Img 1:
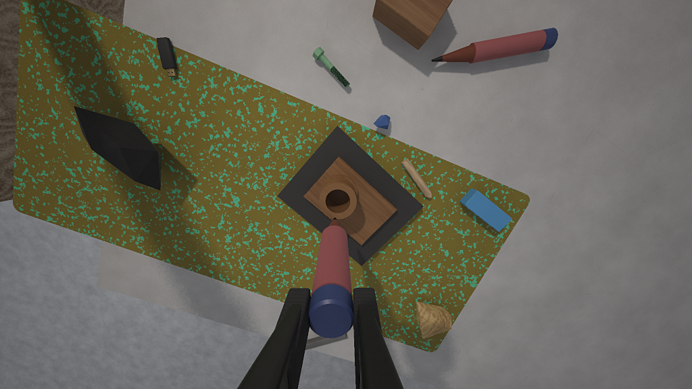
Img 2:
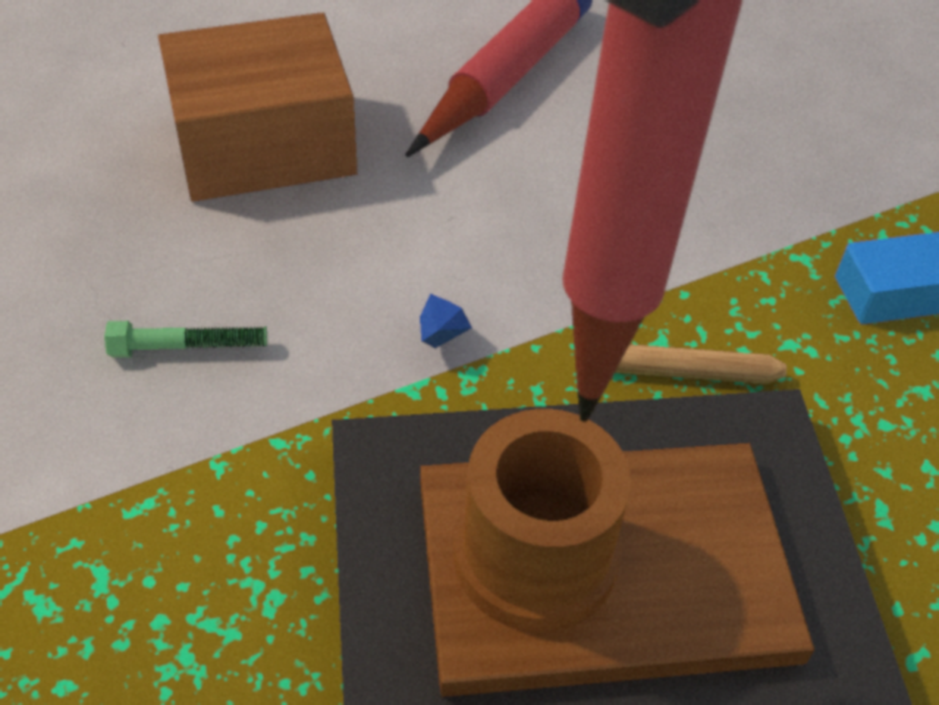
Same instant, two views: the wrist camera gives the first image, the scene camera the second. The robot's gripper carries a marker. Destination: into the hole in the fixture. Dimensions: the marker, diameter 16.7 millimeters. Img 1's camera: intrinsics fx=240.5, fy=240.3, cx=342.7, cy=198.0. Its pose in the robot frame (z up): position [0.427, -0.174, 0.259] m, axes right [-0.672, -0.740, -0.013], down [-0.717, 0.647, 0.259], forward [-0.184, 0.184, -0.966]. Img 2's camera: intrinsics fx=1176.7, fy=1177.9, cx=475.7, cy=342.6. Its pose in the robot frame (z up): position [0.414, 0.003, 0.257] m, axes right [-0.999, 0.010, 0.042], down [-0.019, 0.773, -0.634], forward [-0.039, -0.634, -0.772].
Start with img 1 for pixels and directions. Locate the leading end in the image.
(335, 218)
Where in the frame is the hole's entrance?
(337, 201)
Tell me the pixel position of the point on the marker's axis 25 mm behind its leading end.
(334, 230)
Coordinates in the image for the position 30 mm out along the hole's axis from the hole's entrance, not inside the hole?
(336, 212)
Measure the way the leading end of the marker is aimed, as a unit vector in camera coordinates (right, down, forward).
[-0.02, -0.26, 0.97]
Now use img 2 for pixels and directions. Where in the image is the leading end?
(583, 418)
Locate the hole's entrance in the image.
(549, 474)
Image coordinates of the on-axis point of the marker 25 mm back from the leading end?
(603, 329)
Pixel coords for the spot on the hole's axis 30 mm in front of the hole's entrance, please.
(563, 386)
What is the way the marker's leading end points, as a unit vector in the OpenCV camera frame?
[-0.06, 0.65, 0.76]
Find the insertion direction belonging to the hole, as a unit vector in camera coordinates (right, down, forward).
[-0.04, 0.63, 0.77]
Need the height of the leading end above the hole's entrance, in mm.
27.0
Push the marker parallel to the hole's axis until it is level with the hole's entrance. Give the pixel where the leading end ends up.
(568, 496)
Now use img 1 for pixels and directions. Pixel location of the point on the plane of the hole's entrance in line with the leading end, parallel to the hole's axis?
(336, 208)
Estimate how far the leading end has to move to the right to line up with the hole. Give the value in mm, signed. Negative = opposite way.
0.5
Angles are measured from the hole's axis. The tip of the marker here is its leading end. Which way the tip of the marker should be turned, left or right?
It should be turned to the right.
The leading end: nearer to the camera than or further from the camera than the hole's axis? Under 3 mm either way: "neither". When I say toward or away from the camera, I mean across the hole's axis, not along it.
Further
